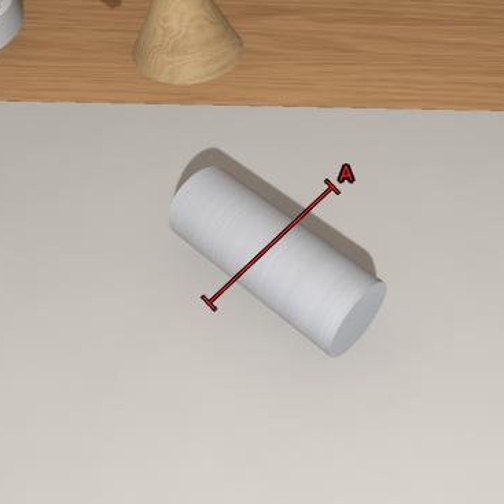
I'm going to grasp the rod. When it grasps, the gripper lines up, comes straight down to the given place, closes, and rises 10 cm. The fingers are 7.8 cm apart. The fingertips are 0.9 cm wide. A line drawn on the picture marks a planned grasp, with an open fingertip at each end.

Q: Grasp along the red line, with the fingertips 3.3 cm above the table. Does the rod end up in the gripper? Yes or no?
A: No
